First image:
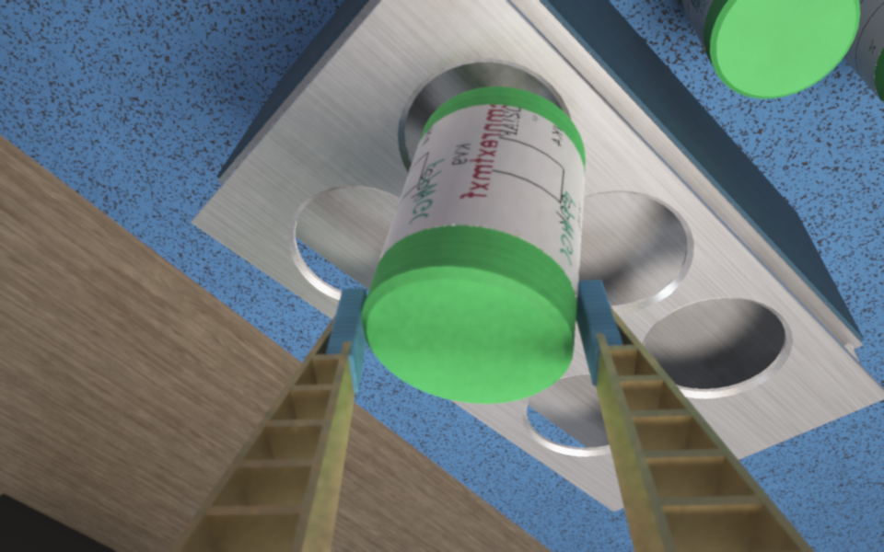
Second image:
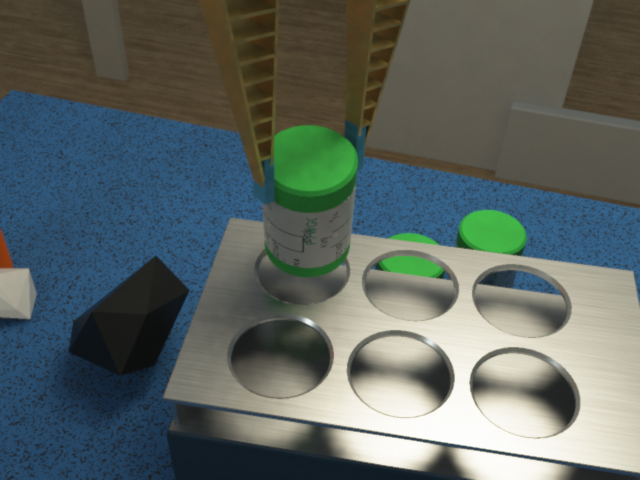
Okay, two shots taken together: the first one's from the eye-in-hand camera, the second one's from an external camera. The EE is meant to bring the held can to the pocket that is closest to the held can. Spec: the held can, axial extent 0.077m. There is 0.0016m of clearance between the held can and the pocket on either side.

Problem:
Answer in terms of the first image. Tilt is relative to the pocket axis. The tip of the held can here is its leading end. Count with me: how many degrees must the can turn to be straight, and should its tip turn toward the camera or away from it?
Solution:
7 degrees, away from the camera.
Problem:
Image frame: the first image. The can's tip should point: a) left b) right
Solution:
a
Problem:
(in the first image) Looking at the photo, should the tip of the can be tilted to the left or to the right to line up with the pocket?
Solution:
To the left.
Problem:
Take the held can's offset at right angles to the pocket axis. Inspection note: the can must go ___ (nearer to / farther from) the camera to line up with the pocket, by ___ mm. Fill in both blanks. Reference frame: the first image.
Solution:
Farther from, 4.2 mm
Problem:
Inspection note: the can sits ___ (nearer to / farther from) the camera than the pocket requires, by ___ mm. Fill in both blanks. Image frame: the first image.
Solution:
Nearer to, 4.2 mm
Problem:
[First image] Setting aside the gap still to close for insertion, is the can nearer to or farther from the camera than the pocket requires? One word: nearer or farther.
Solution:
nearer
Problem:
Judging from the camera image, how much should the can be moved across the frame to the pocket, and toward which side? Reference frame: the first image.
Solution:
5.9 mm toward the left
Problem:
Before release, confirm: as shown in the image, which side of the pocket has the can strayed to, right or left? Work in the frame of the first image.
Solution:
Right
